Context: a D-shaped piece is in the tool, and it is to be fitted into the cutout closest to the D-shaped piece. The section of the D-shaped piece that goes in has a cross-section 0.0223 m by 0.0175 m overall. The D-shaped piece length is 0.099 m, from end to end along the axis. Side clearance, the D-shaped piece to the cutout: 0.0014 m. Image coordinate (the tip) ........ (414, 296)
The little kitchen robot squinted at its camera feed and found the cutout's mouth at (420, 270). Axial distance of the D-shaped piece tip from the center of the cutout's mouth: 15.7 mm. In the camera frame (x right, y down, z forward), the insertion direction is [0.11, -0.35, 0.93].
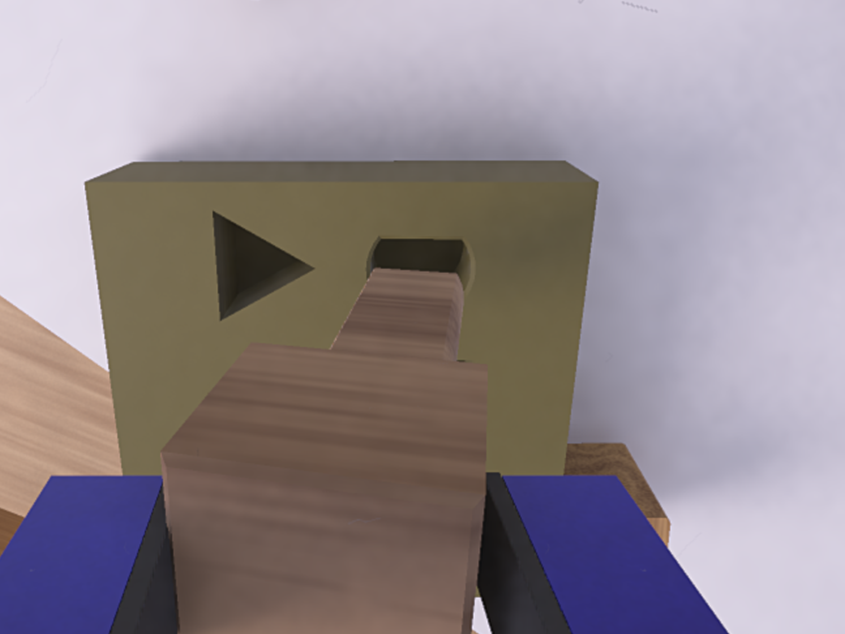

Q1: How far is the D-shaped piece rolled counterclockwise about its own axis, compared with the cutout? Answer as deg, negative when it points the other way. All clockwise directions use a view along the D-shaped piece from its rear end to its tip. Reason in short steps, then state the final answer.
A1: Across its tip, its midline runs from (371, 292) to (458, 299)
Matched to the cutout, that would run from (371, 293) to (458, 298)
So it's rolled about 1° clockwise
So: -1
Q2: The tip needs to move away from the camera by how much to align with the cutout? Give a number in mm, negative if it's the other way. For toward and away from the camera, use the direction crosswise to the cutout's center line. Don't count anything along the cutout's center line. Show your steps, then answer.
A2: Tip at (414, 296), cutout at (420, 270)
Gap along the axis ≈ 15.7 mm
Pushed straight in, it lands at (412, 275)
Its miss has a component of 4.9 px away from the camera
Scale that way ≈ 3.84 px/mm
Offset = 4.9 / 3.84 = 1.3 mm
So: -1.3
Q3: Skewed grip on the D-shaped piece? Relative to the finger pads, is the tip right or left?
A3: Right
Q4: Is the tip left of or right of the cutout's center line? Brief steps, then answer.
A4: Tip at (414, 296), cutout at (420, 270)
Gap along the axis ≈ 15.7 mm
Pushed straight in, it lands at (412, 275)
Its miss has a component of 7.8 px left
Scale that way ≈ 4.05 px/mm
Offset = 7.8 / 4.05 = 1.9 mm
So: Left
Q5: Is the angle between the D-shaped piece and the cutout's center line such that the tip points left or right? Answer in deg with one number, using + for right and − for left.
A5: +7
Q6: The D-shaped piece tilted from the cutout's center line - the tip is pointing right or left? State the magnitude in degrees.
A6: 7 degrees right
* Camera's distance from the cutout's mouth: 17.7 cm
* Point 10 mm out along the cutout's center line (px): (421, 282)
